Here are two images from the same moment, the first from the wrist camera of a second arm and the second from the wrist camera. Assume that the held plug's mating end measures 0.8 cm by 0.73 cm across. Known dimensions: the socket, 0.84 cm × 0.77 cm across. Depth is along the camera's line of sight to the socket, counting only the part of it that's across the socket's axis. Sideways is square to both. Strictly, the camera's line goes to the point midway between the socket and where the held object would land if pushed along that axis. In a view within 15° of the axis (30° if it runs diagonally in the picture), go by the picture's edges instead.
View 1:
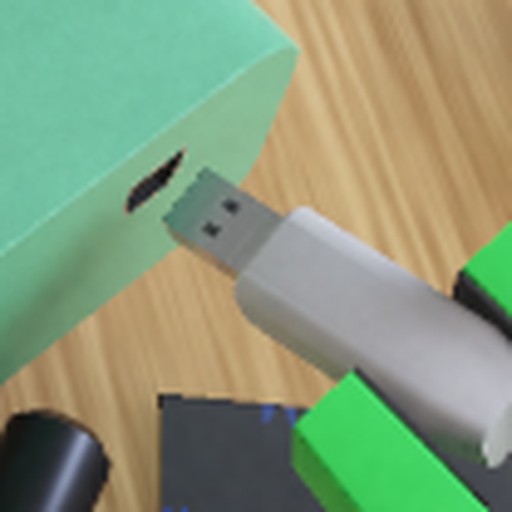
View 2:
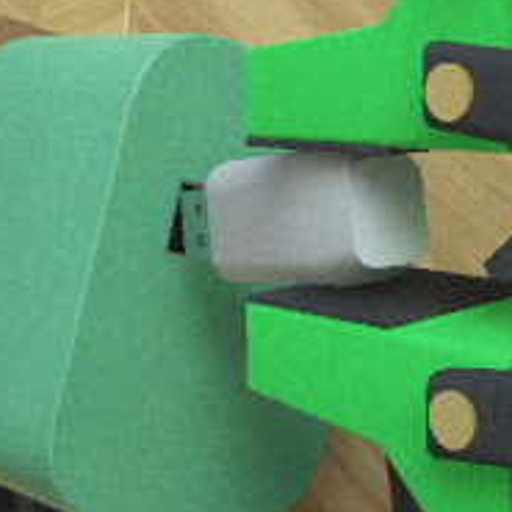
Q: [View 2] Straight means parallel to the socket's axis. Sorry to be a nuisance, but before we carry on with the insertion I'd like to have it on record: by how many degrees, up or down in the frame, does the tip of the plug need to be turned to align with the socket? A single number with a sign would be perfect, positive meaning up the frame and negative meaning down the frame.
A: +4°
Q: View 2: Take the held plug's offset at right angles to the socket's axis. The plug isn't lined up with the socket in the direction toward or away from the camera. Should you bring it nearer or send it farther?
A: Farther
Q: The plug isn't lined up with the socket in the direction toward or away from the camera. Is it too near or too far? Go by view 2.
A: Too near
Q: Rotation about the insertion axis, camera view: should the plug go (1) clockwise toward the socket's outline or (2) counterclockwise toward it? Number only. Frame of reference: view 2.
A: 1
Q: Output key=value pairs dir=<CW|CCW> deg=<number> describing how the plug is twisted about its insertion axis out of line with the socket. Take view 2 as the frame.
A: dir=CCW deg=17
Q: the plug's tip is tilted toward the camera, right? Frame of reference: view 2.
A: no
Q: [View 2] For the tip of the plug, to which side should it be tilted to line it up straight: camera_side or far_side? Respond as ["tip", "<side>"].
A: ["tip", "camera_side"]
